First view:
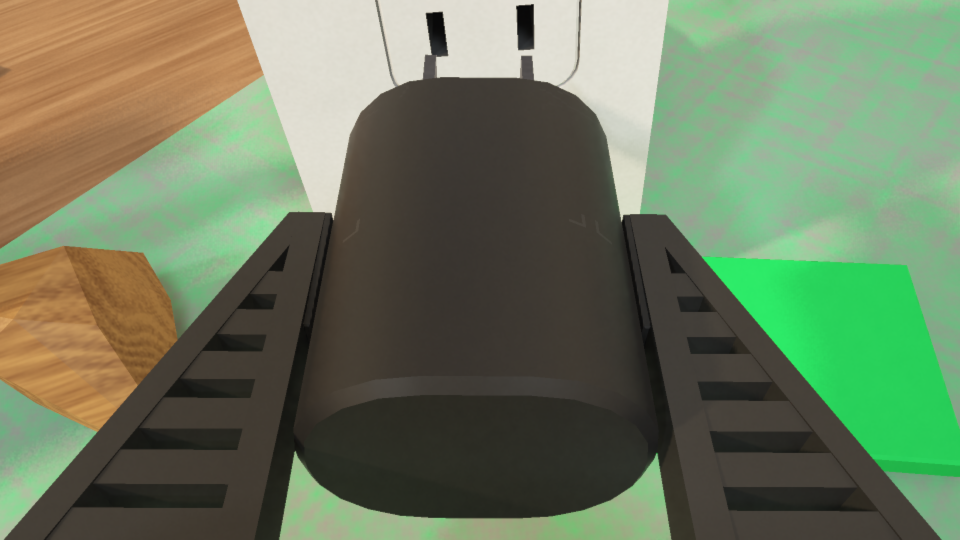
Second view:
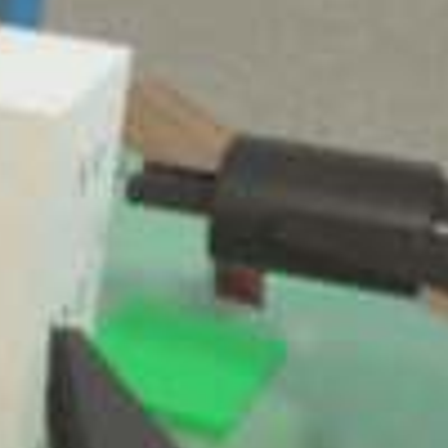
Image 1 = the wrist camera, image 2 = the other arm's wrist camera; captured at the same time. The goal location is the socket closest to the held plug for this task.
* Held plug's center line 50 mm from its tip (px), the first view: [476, 390]
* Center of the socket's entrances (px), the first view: [481, 31]
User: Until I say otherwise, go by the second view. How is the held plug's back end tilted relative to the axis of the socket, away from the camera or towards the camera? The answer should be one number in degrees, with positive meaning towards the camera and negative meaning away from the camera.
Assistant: 2
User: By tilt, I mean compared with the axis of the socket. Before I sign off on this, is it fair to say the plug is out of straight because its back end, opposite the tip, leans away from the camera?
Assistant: No
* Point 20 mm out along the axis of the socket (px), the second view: [188, 187]
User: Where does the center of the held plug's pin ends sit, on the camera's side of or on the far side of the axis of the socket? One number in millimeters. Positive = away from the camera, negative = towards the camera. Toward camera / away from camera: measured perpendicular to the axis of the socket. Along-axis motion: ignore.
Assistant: -0.4
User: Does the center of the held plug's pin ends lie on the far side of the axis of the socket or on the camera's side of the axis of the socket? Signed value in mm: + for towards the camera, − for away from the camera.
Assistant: 0.4
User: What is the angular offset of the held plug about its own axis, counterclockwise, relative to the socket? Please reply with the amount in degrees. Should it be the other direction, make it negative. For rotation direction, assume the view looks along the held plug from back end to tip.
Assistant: -5
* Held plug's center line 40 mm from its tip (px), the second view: [337, 216]
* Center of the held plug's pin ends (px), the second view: [134, 180]
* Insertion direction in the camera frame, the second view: [-0.95, -0.21, 0.25]
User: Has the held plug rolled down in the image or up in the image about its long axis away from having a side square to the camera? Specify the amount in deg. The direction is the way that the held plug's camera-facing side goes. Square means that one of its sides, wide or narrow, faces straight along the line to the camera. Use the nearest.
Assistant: Can't tell exactly from this view: probably between 6° up and 23° down. A closer look or another angle would help.
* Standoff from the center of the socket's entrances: 9.2 mm
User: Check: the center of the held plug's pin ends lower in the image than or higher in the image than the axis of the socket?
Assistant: Lower
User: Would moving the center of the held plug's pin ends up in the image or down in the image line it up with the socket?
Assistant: Up
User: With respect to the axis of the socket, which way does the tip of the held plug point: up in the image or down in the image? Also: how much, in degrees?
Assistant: Down, 1°
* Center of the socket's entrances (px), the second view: [90, 168]
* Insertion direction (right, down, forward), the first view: [-0.02, -0.77, 0.64]
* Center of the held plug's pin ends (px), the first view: [478, 74]
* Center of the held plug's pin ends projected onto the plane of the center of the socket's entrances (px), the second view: [89, 171]
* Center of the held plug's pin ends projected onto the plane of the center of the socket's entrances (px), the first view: [477, 35]
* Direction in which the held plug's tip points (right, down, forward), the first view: [0.00, -0.75, 0.66]
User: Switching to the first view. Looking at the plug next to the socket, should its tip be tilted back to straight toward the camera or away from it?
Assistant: Its tip should be tilted back toward the camera.
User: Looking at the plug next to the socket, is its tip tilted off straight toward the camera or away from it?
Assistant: Its tip is tilted off away from the camera.
